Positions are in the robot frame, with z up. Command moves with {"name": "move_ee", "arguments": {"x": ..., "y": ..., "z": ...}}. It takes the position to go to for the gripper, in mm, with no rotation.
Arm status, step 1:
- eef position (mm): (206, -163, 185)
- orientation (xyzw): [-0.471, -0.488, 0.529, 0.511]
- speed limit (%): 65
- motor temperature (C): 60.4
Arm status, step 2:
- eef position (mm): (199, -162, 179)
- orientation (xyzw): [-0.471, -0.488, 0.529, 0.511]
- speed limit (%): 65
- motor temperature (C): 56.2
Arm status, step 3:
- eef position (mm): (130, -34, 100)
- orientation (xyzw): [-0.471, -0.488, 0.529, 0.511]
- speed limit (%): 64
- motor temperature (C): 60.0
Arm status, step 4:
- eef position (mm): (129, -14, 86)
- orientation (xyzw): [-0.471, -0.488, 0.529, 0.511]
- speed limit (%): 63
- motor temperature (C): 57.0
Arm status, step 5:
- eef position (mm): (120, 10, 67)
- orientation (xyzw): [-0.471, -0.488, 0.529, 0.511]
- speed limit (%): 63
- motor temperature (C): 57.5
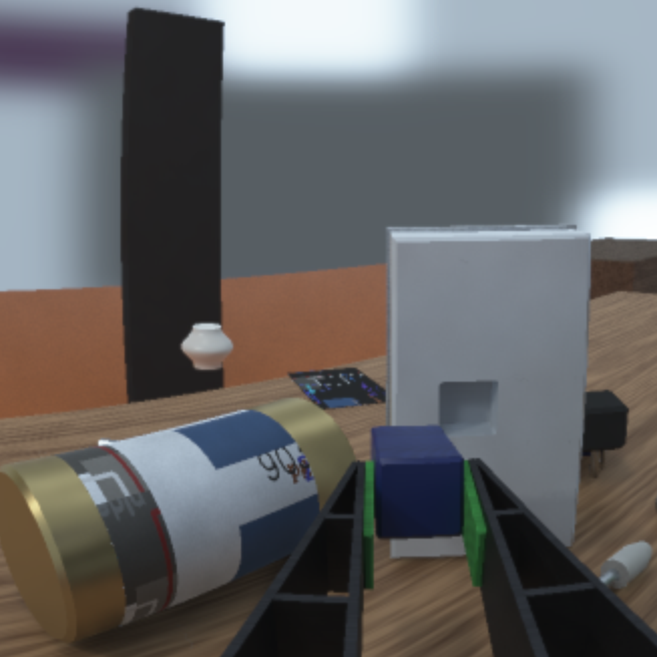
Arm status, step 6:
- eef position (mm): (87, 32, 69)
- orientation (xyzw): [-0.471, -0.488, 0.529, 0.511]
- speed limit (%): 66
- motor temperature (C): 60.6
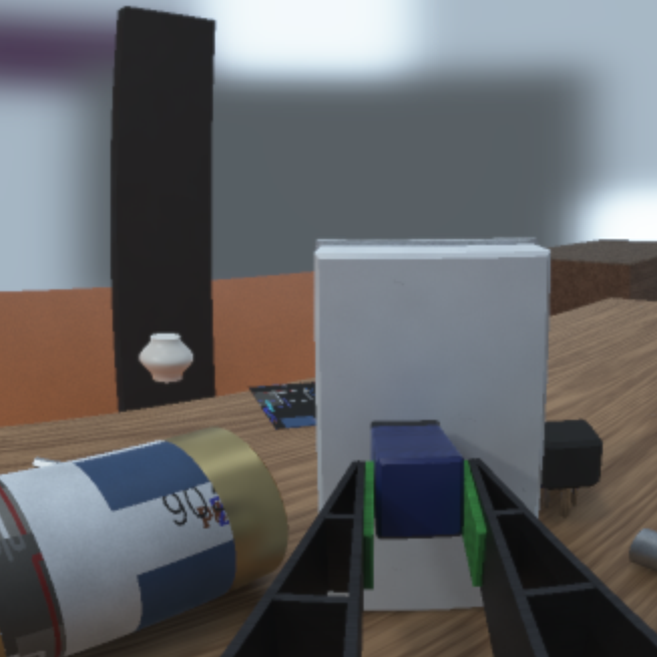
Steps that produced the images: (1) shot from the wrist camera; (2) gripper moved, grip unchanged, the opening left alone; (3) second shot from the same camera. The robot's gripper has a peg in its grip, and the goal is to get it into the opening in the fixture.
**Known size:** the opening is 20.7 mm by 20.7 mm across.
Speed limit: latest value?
66%

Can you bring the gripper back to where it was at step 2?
{"name": "move_ee", "arguments": {"x": 199, "y": -162, "z": 179}}

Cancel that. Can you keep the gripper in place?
{"name": "move_ee", "arguments": {"x": 87, "y": 32, "z": 69}}
